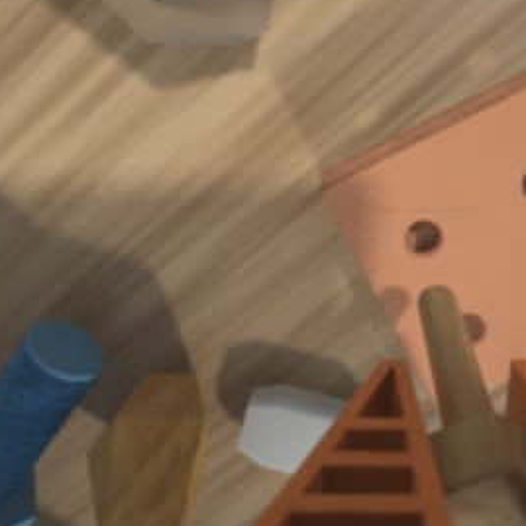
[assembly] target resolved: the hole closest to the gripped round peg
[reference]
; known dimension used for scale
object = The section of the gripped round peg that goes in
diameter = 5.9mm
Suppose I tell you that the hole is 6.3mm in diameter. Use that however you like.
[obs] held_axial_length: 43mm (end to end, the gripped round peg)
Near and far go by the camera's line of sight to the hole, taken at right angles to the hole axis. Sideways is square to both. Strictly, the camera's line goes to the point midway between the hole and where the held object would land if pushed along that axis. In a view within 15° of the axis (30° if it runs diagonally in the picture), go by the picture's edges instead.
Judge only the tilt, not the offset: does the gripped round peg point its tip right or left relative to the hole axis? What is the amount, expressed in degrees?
1.8 degrees right
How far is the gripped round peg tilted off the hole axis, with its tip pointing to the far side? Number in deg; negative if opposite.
-1.9
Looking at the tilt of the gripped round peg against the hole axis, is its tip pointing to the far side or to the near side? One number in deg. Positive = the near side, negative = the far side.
1.9
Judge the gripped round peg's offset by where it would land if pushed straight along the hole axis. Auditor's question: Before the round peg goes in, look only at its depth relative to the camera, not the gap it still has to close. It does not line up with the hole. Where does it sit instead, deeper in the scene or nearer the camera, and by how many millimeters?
Deeper in the scene, 4.0 mm
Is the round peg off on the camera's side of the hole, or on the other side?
the other side
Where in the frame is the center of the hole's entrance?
(422, 238)
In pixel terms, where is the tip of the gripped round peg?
(436, 302)
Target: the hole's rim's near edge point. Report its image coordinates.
(417, 222)
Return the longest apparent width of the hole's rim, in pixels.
37
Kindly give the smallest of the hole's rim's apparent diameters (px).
34
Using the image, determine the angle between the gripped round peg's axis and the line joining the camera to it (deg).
28.2
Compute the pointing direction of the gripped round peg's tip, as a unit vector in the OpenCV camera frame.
[0.03, -0.39, 0.92]
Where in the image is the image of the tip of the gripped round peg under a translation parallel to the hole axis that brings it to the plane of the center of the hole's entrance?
(422, 261)
